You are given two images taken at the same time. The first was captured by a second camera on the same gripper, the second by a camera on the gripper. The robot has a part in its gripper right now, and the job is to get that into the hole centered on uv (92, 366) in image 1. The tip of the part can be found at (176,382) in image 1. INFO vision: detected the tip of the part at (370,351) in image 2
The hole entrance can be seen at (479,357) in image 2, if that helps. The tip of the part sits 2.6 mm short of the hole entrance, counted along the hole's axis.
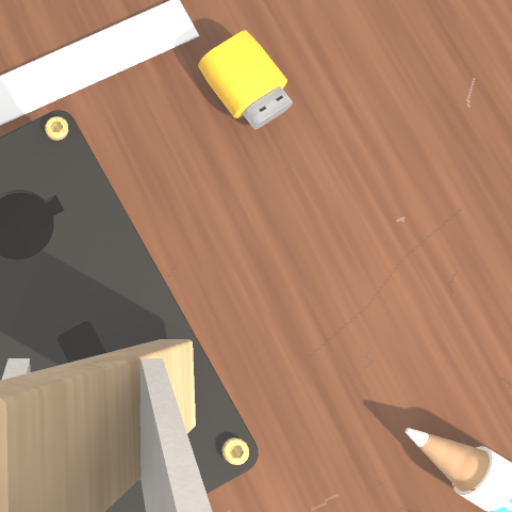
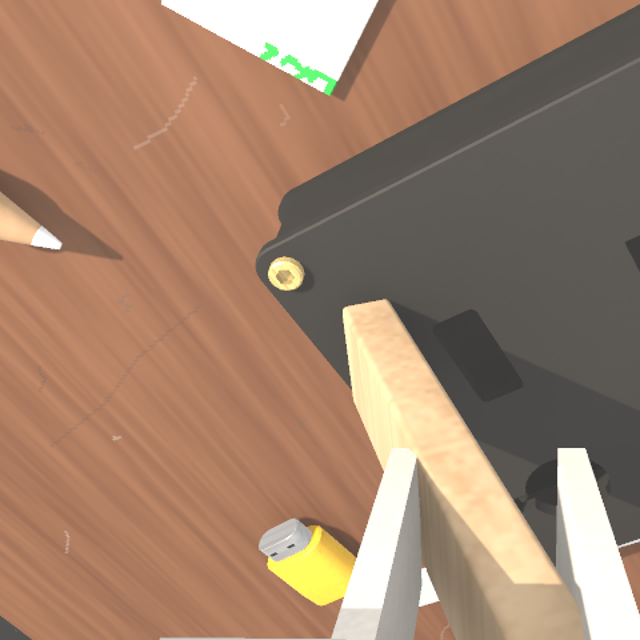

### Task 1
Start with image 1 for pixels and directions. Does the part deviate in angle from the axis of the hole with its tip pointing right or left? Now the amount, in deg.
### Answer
Right, 20°
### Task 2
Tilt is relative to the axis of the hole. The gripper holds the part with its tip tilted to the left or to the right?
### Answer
The tip is tilted to the right.
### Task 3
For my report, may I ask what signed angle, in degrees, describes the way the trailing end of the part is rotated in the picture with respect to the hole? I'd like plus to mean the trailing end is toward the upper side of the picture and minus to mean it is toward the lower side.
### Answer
-7°
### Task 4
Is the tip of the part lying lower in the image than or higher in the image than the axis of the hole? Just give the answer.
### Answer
Lower
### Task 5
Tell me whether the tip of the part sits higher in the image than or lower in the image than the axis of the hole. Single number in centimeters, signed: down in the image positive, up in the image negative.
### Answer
0.4
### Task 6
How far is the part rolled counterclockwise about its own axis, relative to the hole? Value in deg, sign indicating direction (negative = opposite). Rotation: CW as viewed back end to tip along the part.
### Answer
-28
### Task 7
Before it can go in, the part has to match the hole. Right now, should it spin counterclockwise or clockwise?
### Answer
counterclockwise
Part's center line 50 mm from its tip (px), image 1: (109,420)
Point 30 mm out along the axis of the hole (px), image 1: (92,363)
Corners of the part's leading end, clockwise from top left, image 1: (160,341), (190,341), (193,424), (162,423)
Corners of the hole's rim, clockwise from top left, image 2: (429,327), (473,307), (525,386), (483,403)
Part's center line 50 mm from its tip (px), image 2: (458,521)
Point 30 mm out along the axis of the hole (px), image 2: (479,471)
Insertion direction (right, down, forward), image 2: [0.00, -0.58, 0.82]
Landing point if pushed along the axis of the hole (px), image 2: (371,342)
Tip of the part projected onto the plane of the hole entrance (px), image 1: (175,382)
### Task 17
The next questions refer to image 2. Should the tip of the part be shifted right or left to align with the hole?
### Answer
Right
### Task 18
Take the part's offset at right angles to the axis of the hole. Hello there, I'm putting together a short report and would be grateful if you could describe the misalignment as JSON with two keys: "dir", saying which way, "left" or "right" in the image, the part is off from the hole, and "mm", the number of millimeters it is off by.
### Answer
{"dir": "left", "mm": 21}
